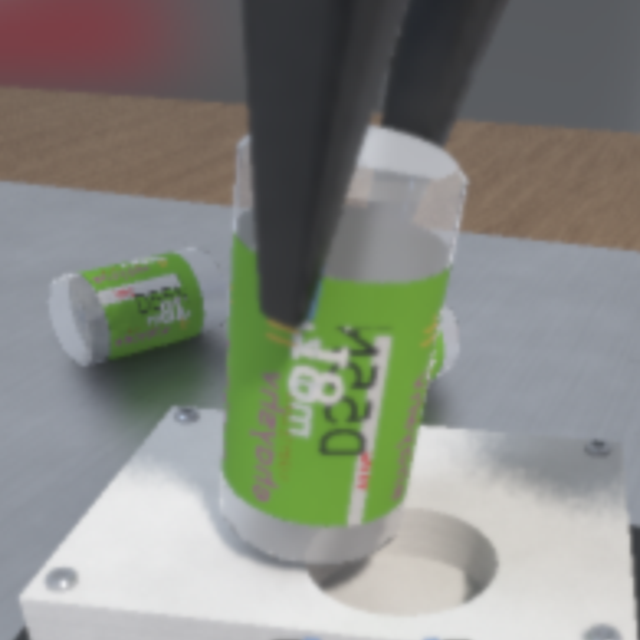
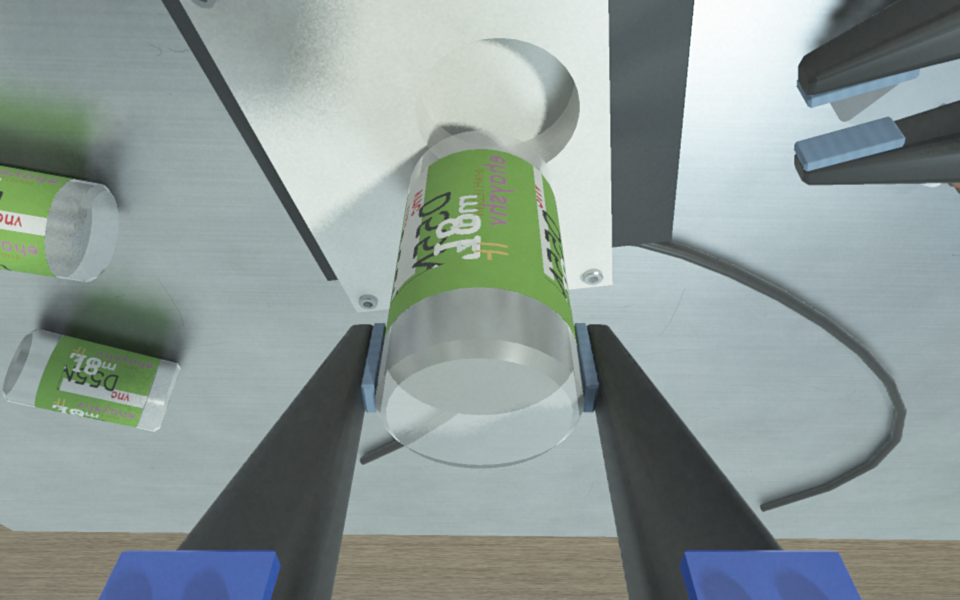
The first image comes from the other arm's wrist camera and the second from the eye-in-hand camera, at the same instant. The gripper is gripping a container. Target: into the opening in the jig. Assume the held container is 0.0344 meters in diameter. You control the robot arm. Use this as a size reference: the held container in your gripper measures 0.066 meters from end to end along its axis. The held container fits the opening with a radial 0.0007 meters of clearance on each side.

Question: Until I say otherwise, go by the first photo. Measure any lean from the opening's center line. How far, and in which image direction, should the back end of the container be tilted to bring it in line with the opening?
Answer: 8° to the left
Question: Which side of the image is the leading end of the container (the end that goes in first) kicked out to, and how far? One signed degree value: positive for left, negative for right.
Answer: 8°
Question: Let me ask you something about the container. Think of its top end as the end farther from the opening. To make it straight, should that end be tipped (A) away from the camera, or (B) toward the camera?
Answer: A
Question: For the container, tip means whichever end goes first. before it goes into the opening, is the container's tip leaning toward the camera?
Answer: no
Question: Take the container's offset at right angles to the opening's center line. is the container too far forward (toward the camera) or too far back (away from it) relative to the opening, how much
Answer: too far back, 10.4 mm
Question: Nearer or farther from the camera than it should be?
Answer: farther
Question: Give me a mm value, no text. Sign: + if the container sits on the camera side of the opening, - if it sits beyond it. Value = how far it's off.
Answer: -10.4
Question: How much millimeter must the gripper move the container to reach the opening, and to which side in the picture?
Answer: 17.0 mm to the right
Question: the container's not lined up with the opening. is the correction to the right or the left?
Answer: to the right
